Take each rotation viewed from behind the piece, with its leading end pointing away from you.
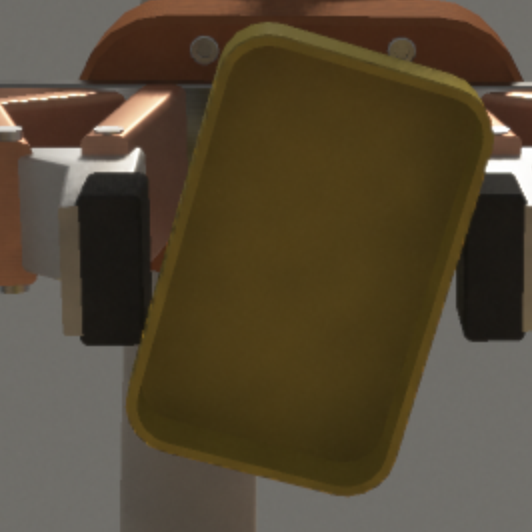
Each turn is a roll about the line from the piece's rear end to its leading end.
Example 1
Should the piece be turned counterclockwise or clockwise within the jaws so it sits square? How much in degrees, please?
Clockwise, 16.5°
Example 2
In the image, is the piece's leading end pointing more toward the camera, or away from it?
Toward
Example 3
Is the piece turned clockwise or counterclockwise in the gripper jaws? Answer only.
Counterclockwise
